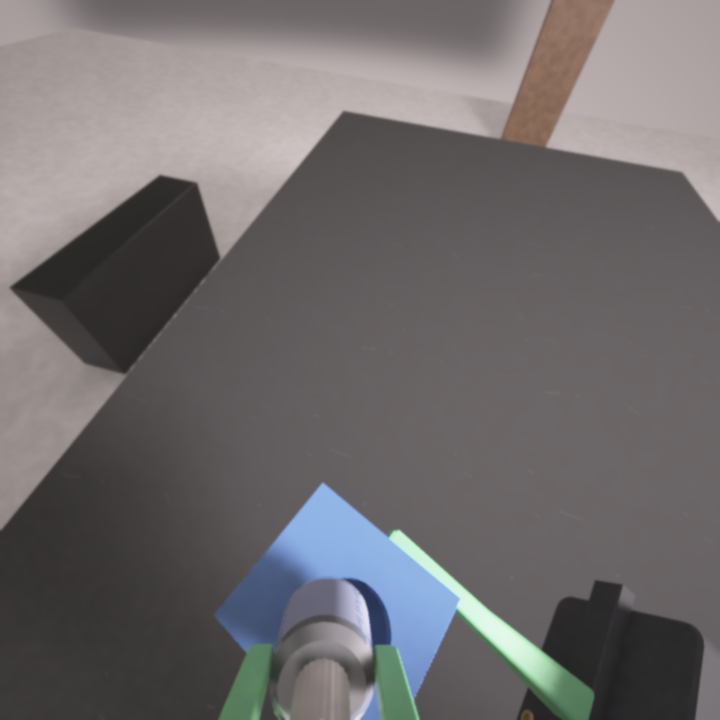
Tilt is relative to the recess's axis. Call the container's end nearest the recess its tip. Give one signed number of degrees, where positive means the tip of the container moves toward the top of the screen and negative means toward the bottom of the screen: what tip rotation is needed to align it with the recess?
-30
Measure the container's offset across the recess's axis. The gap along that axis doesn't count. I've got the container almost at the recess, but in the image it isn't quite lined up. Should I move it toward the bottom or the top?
bottom
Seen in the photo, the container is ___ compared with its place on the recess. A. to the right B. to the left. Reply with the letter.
B
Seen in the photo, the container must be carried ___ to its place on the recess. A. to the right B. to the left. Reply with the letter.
A
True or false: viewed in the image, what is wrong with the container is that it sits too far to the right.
False
